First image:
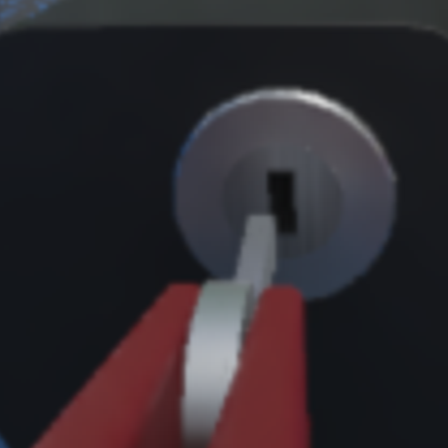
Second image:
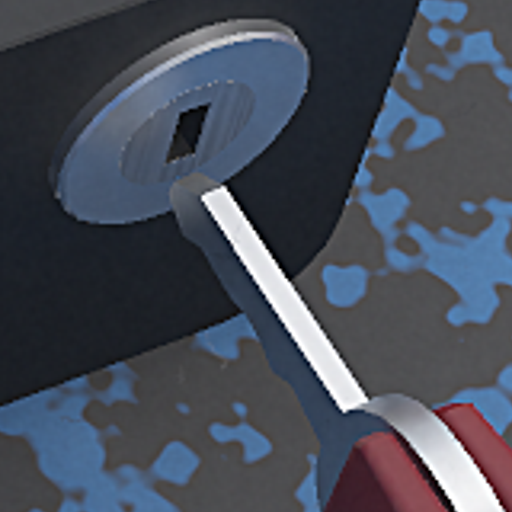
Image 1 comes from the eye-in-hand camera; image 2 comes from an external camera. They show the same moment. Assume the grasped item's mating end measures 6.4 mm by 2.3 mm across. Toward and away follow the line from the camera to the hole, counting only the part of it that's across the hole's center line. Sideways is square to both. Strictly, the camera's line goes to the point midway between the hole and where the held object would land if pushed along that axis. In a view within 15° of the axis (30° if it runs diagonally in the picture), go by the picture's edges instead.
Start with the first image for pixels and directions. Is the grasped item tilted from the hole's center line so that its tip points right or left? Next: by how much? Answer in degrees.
left, 4°
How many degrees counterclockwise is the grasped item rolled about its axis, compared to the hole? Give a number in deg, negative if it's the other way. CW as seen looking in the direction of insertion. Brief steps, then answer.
Across its tip, its midline runs from (253, 232) to (276, 232)
Matched to the hole, that would run from (253, 232) to (276, 232)
So it's rolled about 0°
Answer: 0
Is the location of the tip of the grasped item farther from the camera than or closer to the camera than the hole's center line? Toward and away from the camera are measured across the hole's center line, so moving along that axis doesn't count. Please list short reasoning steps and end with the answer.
The first image: tip at (264, 232), hole at (282, 202)
The second image: tip at (183, 182), hole at (187, 133)
Let g be the gap along the axis, d the offset away from the first image's camera, and s the offset to the right in the first image
s ≈ -0.7 mm
In the first image it looks 3.5 mm out along the axis: 0.35 g + 0.94 d + 0.01 s = 3.5
In the second image it looks 3.1 mm out along the axis: 0.89 g + 0.3 d + 0.33 s = 3.1
Solving: g = 2.8 mm, d = 2.7 mm
Answer: farther
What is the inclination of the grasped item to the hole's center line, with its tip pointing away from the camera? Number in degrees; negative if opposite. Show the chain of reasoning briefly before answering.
Tip at (264, 232)
10 mm back along its center line: (256, 279)
If it were straight, that would be at (251, 271)
The difference has a component of 5.9 px farther from the camera
At about 9.89 px/mm, that's 5.9 / 9.89 = 0.6 mm
Its rear end leans asin(0.6 / 10) = 3° that way, so its tip points closer to the camera
Answer: -3
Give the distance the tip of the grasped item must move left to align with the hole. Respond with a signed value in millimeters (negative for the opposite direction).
-0.7
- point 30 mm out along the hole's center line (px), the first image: (239, 330)
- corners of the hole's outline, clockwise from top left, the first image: (267, 169), (295, 169), (296, 234), (269, 233)
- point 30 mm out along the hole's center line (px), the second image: (386, 431)
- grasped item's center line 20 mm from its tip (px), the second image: (318, 386)
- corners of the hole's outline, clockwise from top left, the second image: (180, 112), (210, 101), (194, 153), (164, 164)
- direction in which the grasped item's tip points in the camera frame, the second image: [-0.47, -0.75, 0.47]
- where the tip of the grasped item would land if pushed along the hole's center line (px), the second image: (165, 155)
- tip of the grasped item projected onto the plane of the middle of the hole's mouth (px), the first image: (267, 223)
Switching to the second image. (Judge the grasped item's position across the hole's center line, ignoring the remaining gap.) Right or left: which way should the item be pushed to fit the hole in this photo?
It should be pushed to the right.
